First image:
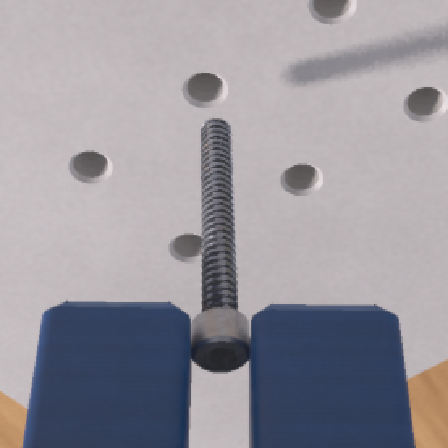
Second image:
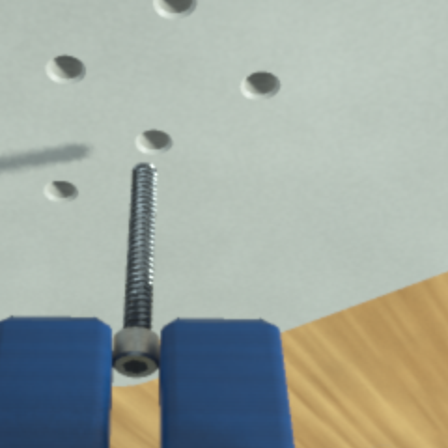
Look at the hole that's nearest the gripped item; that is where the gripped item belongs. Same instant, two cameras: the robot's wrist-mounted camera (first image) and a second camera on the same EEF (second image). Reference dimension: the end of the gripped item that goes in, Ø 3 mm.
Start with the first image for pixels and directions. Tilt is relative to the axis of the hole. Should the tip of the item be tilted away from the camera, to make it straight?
Yes
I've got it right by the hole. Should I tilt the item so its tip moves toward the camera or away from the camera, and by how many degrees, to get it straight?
Tip away from the camera, 3°
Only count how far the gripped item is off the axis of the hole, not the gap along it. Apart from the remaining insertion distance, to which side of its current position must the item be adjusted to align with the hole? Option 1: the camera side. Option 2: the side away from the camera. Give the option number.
1
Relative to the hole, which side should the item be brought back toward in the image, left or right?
Left
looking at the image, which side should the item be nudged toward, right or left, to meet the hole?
left
